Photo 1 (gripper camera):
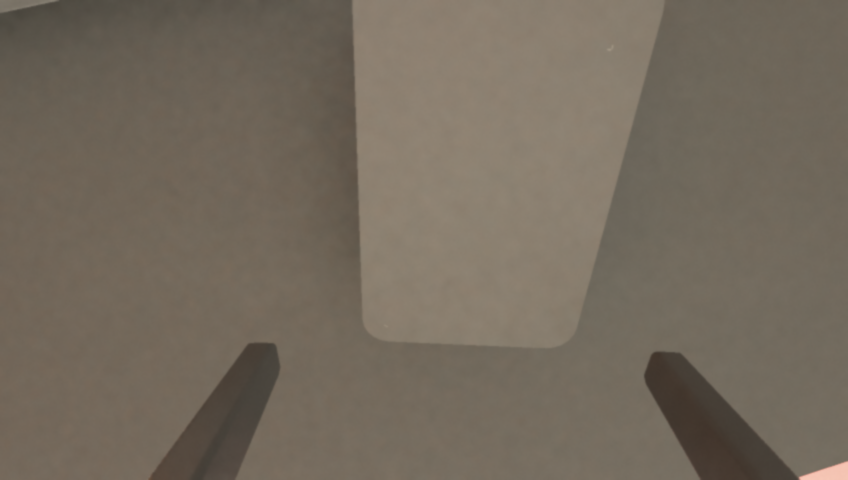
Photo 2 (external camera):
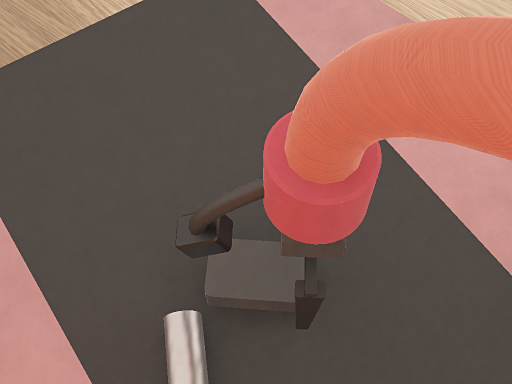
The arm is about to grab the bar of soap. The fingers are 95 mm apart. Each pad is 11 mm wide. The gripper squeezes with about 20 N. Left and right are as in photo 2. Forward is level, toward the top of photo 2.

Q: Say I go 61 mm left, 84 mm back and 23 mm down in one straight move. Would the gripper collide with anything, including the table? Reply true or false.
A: true
